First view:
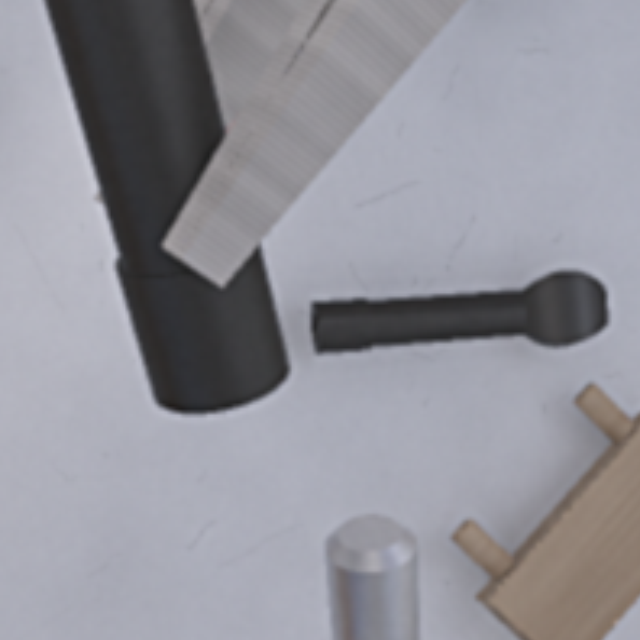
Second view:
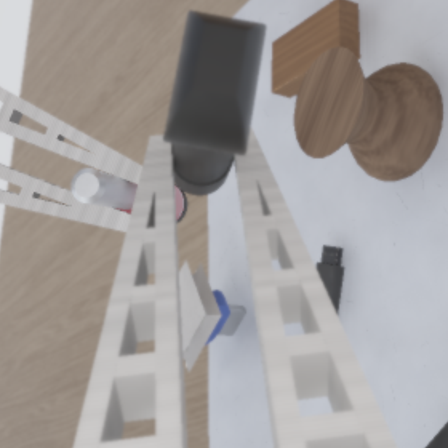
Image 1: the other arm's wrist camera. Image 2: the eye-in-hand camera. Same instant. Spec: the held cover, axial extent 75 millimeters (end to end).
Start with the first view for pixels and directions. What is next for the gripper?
Tilt the held cover's tail end 8° right and 6° to the near side, pivoting on its leading end. Move the held cover 0.0117 m right and 0.0229 m to the near side. Then push it straight on.
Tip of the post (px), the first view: [370, 532]
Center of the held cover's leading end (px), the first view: [223, 384]
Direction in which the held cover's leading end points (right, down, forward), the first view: [0.15, 0.84, 0.52]
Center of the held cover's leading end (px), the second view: [199, 166]
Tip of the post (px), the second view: [86, 185]
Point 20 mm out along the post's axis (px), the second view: [60, 178]
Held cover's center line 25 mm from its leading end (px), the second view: [204, 141]
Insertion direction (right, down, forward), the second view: [0.04, 0.20, 0.98]
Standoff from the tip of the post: 0.0022 m
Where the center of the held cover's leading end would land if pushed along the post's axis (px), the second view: [200, 167]
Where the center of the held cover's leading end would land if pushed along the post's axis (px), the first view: [225, 405]
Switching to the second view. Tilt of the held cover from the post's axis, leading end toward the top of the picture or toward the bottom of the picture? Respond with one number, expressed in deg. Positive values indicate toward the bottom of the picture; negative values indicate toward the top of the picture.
6
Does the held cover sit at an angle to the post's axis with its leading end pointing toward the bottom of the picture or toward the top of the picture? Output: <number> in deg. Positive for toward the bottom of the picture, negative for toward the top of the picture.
6
